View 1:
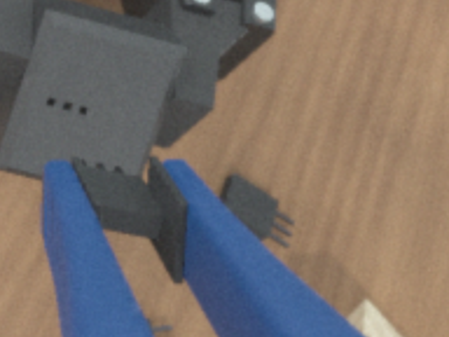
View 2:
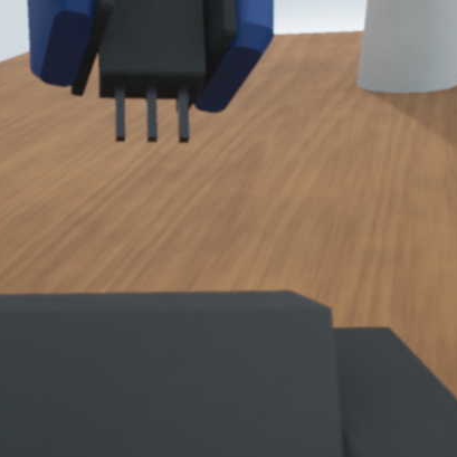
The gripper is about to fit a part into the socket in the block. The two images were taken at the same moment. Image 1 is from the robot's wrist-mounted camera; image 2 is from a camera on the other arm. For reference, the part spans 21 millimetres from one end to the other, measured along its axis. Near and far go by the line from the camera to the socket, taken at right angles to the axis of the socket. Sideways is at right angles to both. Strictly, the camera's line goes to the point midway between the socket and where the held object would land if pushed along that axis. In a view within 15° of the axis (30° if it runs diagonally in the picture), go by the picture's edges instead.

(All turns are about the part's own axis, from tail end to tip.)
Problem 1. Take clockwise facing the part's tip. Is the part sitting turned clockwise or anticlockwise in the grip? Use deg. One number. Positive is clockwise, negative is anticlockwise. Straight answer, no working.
-13
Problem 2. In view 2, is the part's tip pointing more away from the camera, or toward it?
toward
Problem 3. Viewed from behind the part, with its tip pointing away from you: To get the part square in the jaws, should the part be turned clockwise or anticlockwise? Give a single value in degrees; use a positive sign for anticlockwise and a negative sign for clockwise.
13
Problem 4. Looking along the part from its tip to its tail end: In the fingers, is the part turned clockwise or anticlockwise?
anticlockwise
